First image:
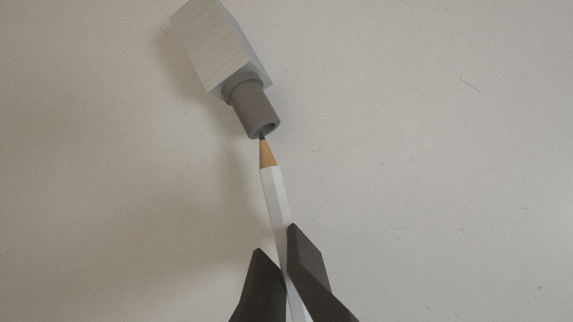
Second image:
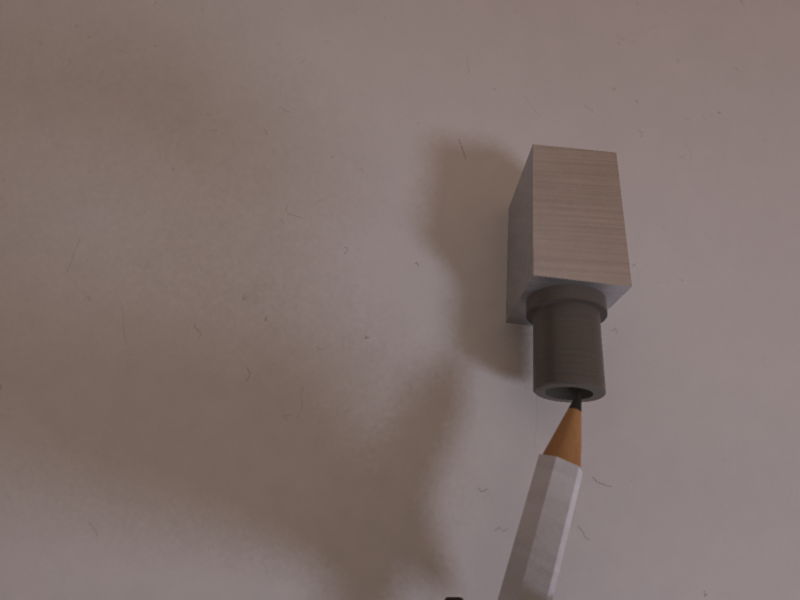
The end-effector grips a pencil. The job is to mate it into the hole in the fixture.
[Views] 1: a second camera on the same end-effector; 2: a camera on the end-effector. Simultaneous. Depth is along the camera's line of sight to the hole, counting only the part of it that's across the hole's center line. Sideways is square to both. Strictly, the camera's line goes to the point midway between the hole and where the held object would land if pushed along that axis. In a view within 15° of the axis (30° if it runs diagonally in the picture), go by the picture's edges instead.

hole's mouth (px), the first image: (264, 129)
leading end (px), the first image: (260, 131)
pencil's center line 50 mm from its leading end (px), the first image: (284, 234)
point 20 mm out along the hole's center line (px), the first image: (283, 163)
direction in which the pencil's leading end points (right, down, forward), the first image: [-0.23, -0.97, 0.13]
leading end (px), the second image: (579, 394)
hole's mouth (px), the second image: (568, 393)
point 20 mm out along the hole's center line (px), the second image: (571, 470)
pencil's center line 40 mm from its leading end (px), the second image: (535, 558)
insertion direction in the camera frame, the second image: [0.14, -0.89, 0.43]
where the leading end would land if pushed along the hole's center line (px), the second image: (578, 385)
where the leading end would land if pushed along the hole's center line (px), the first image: (258, 127)

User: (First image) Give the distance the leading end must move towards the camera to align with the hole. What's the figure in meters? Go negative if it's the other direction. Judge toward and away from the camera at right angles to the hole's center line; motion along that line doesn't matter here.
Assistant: -0.0076

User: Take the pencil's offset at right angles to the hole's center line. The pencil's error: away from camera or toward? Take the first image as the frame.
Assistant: Toward the camera.

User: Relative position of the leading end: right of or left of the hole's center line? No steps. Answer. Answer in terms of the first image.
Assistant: left

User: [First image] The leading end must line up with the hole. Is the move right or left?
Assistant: right

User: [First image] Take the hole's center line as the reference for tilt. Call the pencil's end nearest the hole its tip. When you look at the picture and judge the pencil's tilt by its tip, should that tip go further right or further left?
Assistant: The tip should go further left.

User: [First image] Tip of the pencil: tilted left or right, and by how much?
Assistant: Right by 15°

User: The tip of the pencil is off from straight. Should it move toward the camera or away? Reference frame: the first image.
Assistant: away

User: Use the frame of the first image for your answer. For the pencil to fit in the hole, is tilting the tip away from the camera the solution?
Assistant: Yes

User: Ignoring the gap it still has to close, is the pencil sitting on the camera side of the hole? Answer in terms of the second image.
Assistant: Yes

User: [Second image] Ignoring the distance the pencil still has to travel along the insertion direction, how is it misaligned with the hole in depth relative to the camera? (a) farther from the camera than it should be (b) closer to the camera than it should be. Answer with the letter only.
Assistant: b
